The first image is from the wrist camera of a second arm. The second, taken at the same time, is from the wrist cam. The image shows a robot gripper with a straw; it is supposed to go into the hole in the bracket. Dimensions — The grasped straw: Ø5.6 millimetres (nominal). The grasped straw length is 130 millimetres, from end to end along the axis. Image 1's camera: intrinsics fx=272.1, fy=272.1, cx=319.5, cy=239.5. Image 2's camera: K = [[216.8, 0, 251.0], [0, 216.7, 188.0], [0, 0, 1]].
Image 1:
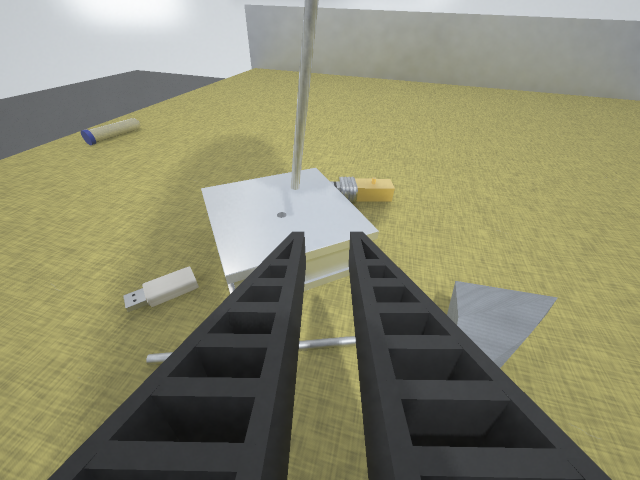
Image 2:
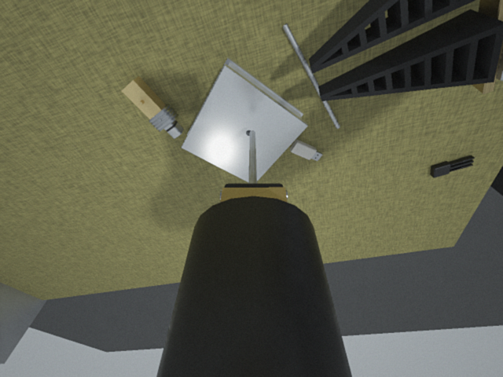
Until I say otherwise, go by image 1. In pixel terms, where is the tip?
(294, 187)

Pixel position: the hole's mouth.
(281, 214)

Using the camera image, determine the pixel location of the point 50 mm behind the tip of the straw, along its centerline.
(302, 103)

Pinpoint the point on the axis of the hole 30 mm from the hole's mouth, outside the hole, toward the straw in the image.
(278, 177)

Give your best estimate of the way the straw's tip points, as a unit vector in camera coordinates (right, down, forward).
[-0.14, 0.70, 0.70]

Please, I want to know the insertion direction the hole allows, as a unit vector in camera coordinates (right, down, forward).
[-0.03, 0.76, 0.65]

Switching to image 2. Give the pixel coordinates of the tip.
(252, 133)

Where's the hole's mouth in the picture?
(249, 133)

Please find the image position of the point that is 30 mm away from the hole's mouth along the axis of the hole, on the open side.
(248, 147)

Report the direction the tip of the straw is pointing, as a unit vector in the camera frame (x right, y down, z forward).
[0.00, -0.57, 0.82]

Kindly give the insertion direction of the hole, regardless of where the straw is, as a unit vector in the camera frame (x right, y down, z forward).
[0.01, -0.67, 0.74]

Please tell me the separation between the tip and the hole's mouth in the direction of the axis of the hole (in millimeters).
29.6 mm

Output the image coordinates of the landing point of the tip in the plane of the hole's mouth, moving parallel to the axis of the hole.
(252, 119)

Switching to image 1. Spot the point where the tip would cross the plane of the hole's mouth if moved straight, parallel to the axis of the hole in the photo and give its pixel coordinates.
(296, 224)

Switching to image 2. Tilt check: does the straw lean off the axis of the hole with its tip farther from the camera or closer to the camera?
farther

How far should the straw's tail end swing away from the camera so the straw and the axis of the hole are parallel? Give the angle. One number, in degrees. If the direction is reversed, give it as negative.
7

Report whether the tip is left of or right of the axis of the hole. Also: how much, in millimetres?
right, 3.7 mm

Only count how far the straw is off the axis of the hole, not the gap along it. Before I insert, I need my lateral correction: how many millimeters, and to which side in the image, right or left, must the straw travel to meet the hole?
3.7 mm, left

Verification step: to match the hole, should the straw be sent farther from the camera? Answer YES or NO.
YES
